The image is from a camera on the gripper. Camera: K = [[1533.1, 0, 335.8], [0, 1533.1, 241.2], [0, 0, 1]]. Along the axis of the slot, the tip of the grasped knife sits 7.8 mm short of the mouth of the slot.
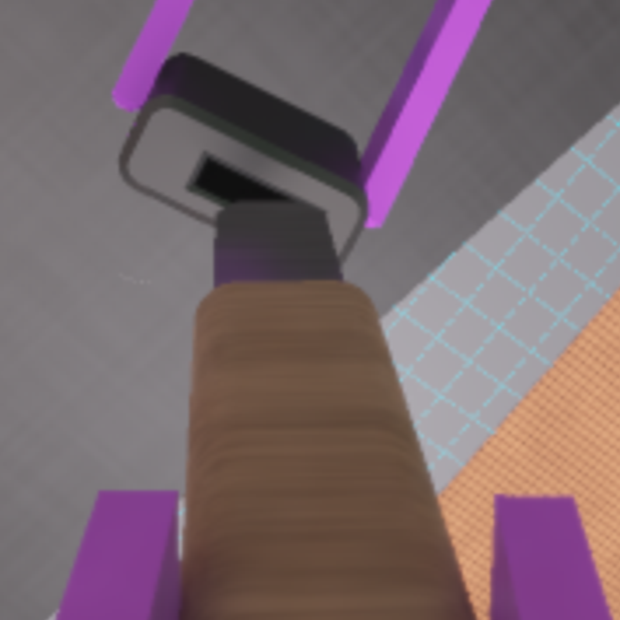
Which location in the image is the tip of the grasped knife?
[268, 203]
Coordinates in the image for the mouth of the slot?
[256, 200]
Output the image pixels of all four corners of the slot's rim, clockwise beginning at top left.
[206, 158], [319, 213], [305, 241], [192, 186]
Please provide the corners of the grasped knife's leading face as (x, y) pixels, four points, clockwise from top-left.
[236, 201], [300, 201], [300, 205], [236, 206]
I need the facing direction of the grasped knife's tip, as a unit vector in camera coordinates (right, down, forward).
[-0.07, -0.26, 0.96]
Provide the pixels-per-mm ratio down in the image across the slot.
6.5
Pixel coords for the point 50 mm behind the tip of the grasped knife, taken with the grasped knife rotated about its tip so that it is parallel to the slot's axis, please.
[264, 317]
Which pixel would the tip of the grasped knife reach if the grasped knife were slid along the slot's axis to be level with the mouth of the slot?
[269, 190]
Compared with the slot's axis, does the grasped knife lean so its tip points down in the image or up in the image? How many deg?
Down, 1.1 degrees
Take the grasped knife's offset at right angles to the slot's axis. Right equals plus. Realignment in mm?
-1.9 mm
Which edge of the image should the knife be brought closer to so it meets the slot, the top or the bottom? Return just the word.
bottom
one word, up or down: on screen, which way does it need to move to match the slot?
down
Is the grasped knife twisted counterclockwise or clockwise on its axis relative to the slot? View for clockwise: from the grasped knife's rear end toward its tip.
Counterclockwise
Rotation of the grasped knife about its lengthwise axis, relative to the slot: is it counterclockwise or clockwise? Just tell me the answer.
Counterclockwise
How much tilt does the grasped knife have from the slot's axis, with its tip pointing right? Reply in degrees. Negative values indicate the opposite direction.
-2.3
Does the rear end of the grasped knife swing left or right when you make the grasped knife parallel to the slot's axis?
Left
